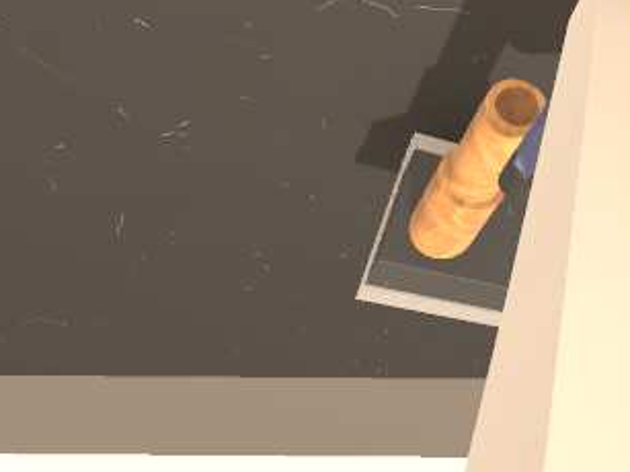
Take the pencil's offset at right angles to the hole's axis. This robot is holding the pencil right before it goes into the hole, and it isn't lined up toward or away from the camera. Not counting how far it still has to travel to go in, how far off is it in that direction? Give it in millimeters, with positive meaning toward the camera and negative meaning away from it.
+20.2 mm

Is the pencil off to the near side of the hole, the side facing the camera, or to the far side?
near
